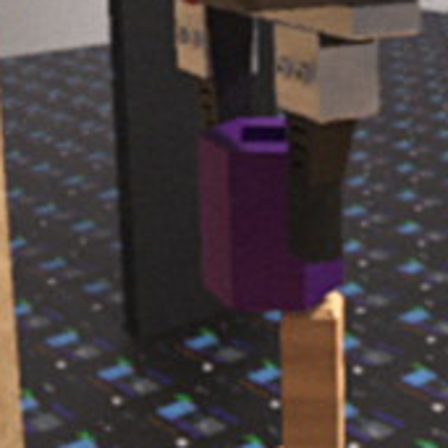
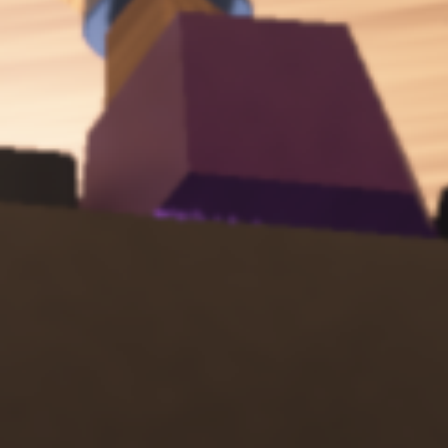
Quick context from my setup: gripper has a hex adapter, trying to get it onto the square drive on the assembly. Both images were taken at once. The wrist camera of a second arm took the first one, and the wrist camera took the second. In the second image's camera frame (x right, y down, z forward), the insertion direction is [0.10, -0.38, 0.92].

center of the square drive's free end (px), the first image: (311, 299)
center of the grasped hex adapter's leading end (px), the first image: (272, 286)
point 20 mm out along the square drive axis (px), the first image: (309, 212)
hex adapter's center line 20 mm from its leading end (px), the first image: (270, 200)
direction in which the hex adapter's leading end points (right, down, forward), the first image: [0.02, 0.97, 0.23]
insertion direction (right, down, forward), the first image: [0.02, 0.98, 0.20]
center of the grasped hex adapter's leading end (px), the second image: (245, 145)
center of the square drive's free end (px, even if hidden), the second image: (186, 191)
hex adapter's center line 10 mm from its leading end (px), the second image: (252, 191)
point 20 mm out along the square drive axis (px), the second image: (198, 297)
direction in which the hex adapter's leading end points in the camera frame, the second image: [0.13, -0.37, 0.92]
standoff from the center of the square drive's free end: 3 mm
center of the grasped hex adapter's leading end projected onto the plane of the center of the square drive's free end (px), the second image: (242, 132)
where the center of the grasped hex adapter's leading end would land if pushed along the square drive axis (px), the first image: (272, 298)
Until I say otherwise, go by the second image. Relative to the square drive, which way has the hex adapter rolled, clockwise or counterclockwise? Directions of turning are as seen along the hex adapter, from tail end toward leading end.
counterclockwise
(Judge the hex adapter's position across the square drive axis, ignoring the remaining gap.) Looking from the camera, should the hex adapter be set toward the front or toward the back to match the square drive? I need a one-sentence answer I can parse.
It should be set toward the back.
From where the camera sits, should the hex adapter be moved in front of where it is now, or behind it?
behind
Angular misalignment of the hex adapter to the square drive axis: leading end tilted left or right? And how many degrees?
1.5° right
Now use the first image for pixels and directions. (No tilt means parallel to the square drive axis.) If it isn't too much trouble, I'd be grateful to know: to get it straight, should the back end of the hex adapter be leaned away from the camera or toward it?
Away
